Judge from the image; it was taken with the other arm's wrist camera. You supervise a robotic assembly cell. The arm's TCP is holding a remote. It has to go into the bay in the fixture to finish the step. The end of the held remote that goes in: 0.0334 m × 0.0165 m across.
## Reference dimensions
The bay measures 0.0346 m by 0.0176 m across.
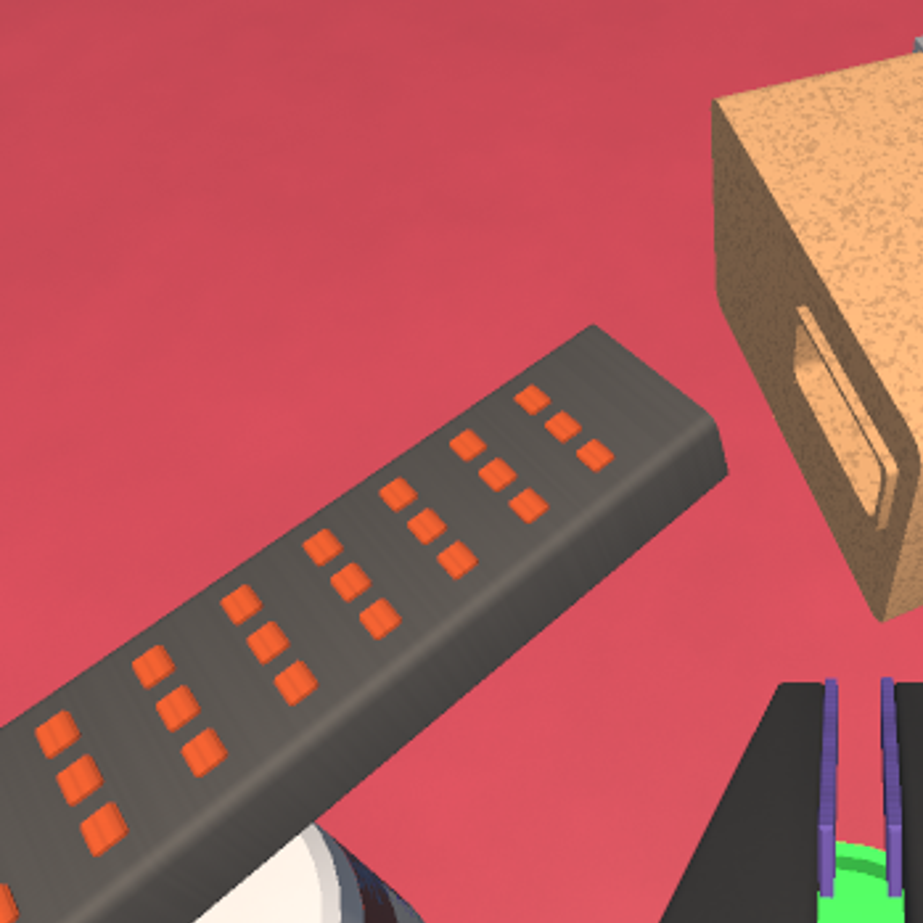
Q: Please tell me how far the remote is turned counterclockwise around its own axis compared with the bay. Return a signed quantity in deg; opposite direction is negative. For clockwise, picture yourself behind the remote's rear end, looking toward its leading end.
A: 9
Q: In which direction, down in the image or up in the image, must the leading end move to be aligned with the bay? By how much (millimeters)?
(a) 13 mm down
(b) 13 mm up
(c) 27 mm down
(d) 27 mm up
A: a
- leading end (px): [658, 398]
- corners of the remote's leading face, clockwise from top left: [588, 318], [716, 418], [730, 480], [609, 381]
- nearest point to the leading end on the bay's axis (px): [682, 471]
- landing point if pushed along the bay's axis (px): [810, 349]
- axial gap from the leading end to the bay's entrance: 28 mm
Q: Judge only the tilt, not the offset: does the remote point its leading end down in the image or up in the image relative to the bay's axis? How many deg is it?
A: 19° up
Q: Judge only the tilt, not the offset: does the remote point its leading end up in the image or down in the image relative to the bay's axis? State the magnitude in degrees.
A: 19° up
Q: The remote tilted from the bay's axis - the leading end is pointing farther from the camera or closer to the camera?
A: farther
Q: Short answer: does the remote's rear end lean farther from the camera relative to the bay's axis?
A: no
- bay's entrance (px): [834, 418]
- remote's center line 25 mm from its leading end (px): [535, 491]
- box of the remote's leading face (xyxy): [588, 318, 730, 480]
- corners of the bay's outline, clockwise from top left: [797, 316], [882, 470], [872, 523], [793, 374]
